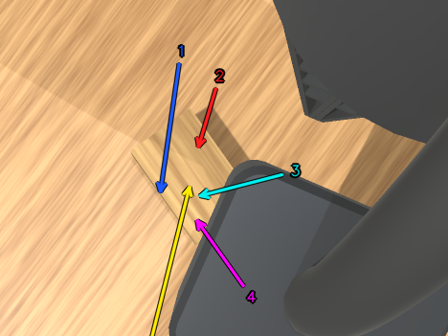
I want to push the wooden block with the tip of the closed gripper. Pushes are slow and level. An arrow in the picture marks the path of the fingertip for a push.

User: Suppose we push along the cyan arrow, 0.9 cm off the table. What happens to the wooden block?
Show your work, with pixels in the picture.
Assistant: The push goes from [282, 174] to [200, 195].
In the picture, it goes mostly left.
The center of mass is at [192, 178].
The push's line passes below the center of mass.
Pushing left, below the center of mass, turns it clockwise.
Answer: It slides, and turns clockwise by about 40° (seen from above).
